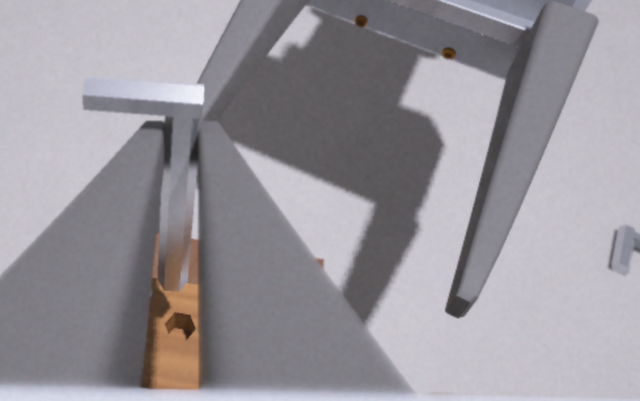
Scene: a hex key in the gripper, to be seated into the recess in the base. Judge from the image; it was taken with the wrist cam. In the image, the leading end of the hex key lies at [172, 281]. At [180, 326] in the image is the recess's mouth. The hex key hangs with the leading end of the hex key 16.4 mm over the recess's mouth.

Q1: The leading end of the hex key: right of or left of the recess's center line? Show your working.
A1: Tip at [172, 281], recess at [180, 326]
Gap along the axis ≈ 16.4 mm
Pushed straight in, it lands at [171, 312]
Its miss has a component of 8.8 px left
Scale that way ≈ 3.72 px/mm
Offset = 8.8 / 3.72 = 2.4 mm
Answer: left
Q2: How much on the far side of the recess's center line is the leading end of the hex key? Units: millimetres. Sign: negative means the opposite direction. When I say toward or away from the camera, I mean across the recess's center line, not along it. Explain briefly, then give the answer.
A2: Tip at [172, 281], recess at [180, 326]
Gap along the axis ≈ 16.4 mm
Pushed straight in, it lands at [171, 312]
Its miss has a component of 14.0 px away from the camera
Scale that way ≈ 3.57 px/mm
Offset = 14.0 / 3.57 = 3.9 mm
Answer: 3.9
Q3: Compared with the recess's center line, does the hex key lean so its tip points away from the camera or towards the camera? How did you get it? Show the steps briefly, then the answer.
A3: Tip at [172, 281]
50 mm back along its center line: [182, 131]
If it were straight, that would be at [174, 157]
The difference has a component of 28.1 px away from the camera
At about 3.71 px/mm, that's 28.1 / 3.71 = 7.6 mm
Its back end leans asin(7.6 / 50) = 9° that way, so its tip points towards the camera
Answer: towards
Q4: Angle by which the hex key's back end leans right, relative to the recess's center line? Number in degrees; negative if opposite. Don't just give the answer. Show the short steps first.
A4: Tip at [172, 281]
50 mm back along its center line: [182, 131]
If it were straight, that would be at [174, 157]
The difference has a component of 6.4 px right
At about 4.79 px/mm, that's 6.4 / 4.79 = 1.3 mm
Its back end leans asin(1.3 / 50) = 1° that way, so its tip points left
Answer: 1
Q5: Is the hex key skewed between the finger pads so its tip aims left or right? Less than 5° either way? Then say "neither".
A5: neither
